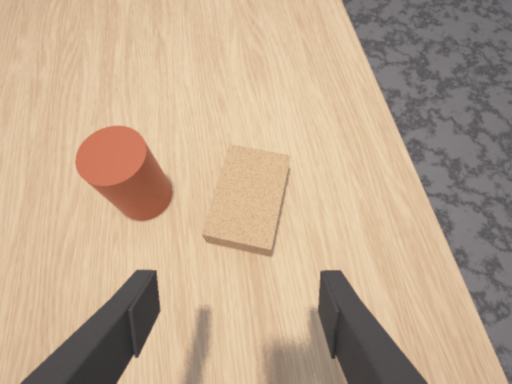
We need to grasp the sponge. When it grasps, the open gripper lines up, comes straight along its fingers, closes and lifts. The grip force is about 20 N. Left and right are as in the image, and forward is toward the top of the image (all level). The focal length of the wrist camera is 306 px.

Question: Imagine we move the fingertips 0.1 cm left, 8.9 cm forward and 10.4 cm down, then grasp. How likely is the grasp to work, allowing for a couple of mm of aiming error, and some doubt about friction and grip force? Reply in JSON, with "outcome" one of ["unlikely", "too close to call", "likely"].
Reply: {"outcome": "likely"}

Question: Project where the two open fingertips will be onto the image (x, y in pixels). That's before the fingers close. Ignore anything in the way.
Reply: [204, 204] and [290, 204]

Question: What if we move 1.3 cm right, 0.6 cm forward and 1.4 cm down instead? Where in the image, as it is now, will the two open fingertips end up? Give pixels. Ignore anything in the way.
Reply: [191, 282] and [336, 282]

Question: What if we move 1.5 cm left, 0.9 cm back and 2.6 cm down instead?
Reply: [144, 313] and [285, 313]

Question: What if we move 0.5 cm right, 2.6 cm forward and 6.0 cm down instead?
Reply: [195, 262] and [308, 263]

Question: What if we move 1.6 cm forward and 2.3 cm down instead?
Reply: [174, 266] and [309, 266]
